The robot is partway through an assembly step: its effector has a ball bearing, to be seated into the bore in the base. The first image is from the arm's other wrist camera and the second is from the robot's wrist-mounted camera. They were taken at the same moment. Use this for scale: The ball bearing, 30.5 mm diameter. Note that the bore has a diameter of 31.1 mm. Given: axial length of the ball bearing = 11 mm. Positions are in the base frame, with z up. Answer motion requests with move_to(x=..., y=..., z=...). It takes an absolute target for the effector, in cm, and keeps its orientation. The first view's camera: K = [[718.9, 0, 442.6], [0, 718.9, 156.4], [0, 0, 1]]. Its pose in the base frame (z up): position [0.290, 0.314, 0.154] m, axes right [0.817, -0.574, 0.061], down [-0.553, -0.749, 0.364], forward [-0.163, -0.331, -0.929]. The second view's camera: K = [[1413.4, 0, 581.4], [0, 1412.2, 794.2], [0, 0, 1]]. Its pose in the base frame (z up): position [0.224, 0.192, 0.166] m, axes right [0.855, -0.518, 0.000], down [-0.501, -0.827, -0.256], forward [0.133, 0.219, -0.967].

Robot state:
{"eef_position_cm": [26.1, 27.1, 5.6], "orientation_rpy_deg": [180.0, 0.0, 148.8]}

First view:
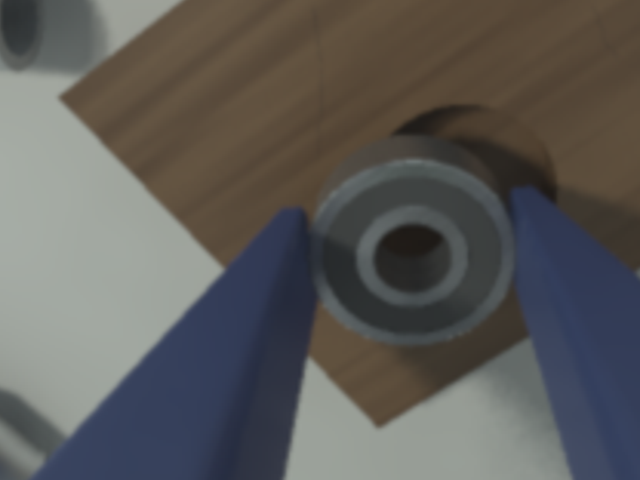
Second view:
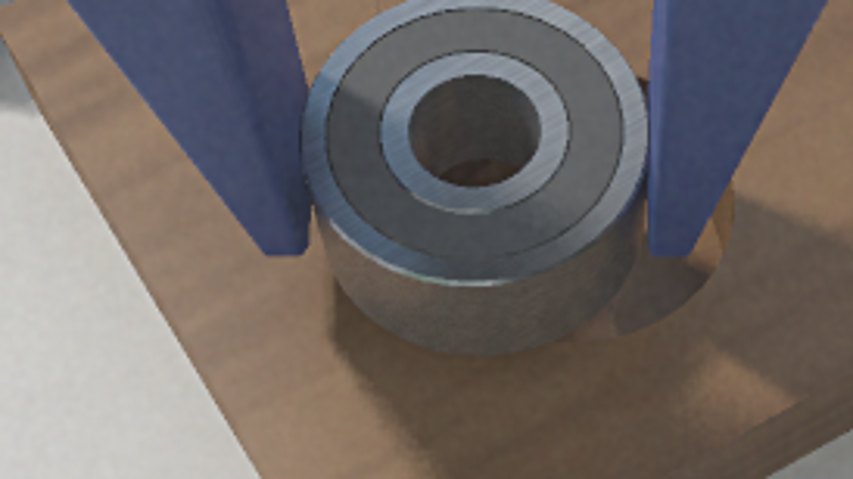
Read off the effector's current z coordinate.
5.6 cm
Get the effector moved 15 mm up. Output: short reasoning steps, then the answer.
Now at [26.1, 27.1, 5.6]
Move by [0.0, 0.0, 1.5]
x: 26.1 + 0.0 = 26.1
y: 27.1 + 0.0 = 27.1
z: 5.6 + 1.5 = 7.1
Answer: move_to(x=26.1, y=27.1, z=7.1)
